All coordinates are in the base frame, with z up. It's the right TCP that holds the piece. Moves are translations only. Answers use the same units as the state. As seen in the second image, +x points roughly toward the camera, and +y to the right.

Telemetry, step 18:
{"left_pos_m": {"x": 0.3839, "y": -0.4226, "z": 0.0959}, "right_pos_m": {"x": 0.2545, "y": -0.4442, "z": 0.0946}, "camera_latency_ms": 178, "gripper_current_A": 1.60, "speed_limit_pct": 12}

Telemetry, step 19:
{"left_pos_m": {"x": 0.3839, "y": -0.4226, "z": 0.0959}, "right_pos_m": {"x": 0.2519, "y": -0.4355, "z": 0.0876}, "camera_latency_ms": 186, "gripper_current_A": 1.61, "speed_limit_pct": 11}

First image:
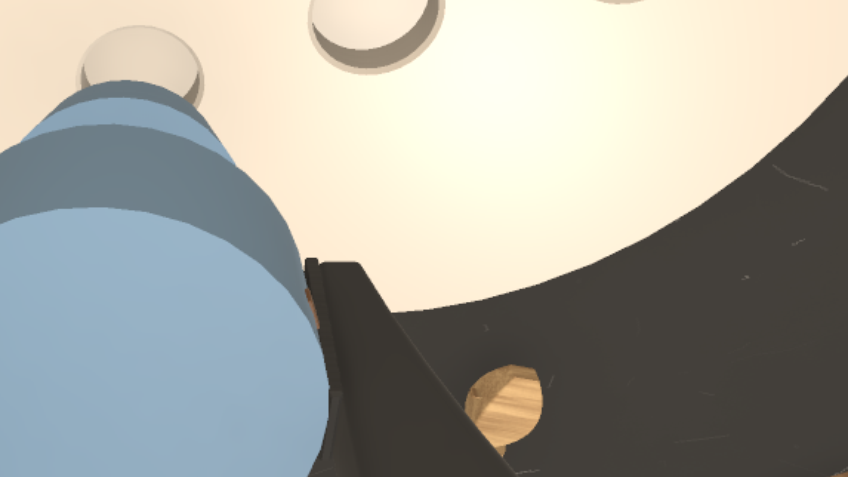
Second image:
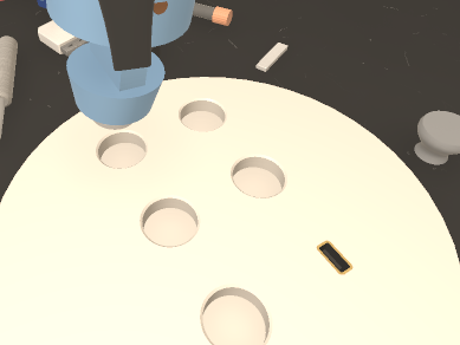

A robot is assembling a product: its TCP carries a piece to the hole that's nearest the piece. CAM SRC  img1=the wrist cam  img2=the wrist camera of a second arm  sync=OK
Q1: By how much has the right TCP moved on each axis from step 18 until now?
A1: {"x": -0.0026, "y": 0.0087, "z": -0.0070}

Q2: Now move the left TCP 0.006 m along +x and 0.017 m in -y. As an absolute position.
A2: {"x": 0.3899, "y": -0.4396, "z": 0.0959}
